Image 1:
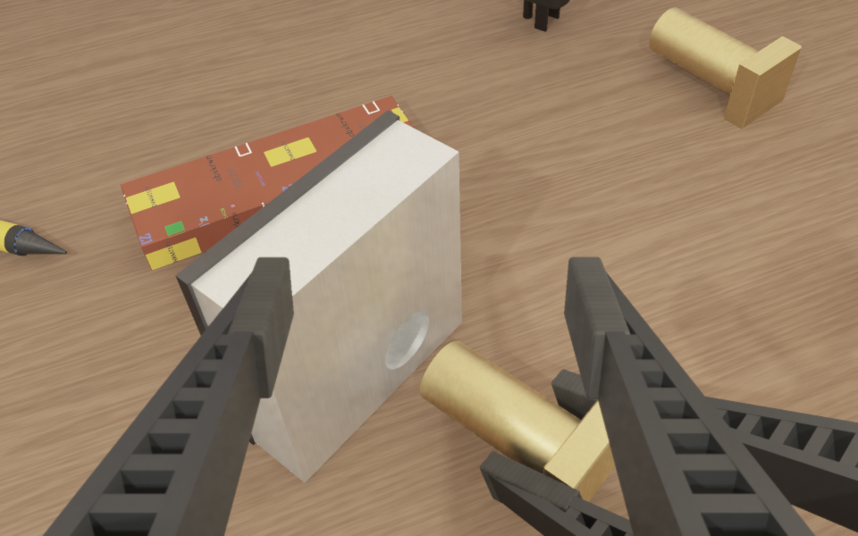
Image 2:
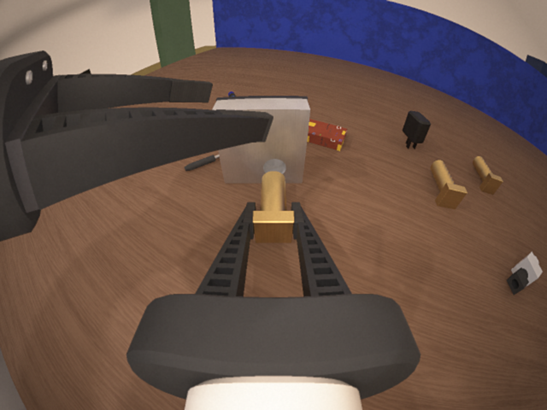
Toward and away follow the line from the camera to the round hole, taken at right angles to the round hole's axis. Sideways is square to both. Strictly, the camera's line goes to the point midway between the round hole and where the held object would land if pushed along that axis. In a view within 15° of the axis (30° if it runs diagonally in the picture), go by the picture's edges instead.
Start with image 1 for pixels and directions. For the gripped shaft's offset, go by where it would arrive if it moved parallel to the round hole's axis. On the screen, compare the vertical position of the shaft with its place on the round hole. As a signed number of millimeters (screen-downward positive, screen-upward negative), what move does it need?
-2 mm
